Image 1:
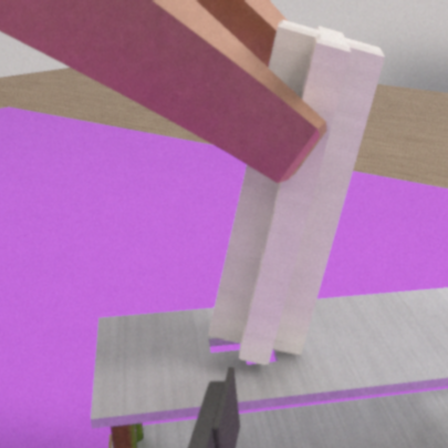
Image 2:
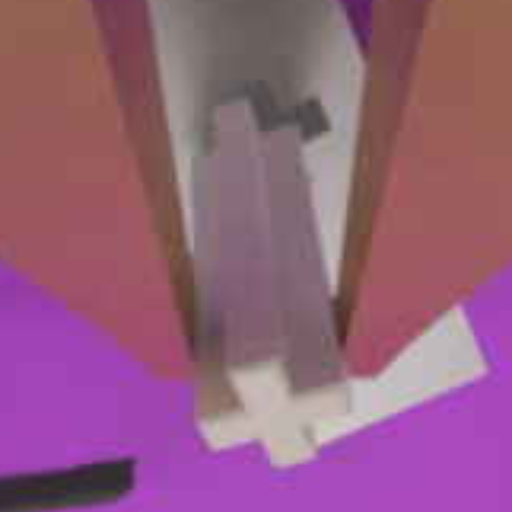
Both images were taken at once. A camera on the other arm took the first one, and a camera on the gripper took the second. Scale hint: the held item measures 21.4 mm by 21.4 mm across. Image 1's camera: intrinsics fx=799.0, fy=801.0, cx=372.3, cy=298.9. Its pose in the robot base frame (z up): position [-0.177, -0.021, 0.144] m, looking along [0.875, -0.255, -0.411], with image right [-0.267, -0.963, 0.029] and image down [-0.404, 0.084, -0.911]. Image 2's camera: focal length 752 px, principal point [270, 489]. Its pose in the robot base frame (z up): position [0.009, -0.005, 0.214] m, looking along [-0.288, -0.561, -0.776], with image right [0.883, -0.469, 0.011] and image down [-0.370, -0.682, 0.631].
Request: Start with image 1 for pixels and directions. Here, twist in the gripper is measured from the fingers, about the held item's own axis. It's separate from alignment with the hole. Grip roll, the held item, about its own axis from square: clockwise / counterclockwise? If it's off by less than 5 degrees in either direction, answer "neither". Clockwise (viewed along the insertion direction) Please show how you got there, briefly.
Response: Across its leading end, its midline runs from [212, 332] to [297, 349]
Square in the fingers, that would run from [215, 326] to [295, 355]
So it's rolled about 17° counterclockwise
Answer: Counterclockwise
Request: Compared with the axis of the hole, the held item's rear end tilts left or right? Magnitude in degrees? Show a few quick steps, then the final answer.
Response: Leading end at [255, 341]
50 mm back along its center line: [308, 132]
If it were straight, that would be at [247, 123]
The difference has a component of 60.2 px right
At about 4.89 px/mm, that's 60.2 / 4.89 = 12.3 mm
Its rear end leans asin(12.3 / 50) = 14° that way, so its leading end points left
Answer: Right, 14 degrees
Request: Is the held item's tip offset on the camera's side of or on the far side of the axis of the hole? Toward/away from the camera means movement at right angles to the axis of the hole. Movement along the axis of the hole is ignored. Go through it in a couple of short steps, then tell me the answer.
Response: Image 1: leading end at [255, 341], hole at [256, 341]
Image 2: leading end at [248, 153], hole at [274, 140]
Let g be the gap along the axis, d the offset away from image 1's camera, and s the offset to the right in image 1
s ≈ -0.2 mm
In image 1 it looks 0.0 mm out along the axis: 0.89 g + 0.46 d = 0.0
In image 2 it looks -5.3 mm across the axis (right is positive): 0.95 d + 0.3 s = -5.3
Solving: g = 2.9 mm, d = -5.5 mm
Answer: Camera's side
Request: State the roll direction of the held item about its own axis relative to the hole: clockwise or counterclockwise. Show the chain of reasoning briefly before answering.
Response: Across its leading end, its midline runs from [212, 332] to [297, 349]
Matched to the hole, that would run from [212, 335] to [296, 345]
So it's rolled about 10° clockwise
Answer: Clockwise
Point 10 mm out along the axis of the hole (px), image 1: [254, 302]
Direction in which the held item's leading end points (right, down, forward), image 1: [-0.28, 0.88, 0.39]
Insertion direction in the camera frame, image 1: [-0.03, 0.91, 0.41]
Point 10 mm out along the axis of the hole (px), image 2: [275, 155]
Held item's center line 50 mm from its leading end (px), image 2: [266, 326]
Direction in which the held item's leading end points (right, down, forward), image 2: [-0.07, -0.80, 0.60]
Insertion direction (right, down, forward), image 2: [-0.01, -0.63, 0.78]
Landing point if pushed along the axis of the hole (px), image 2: [248, 149]
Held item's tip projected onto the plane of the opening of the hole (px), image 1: [255, 351]
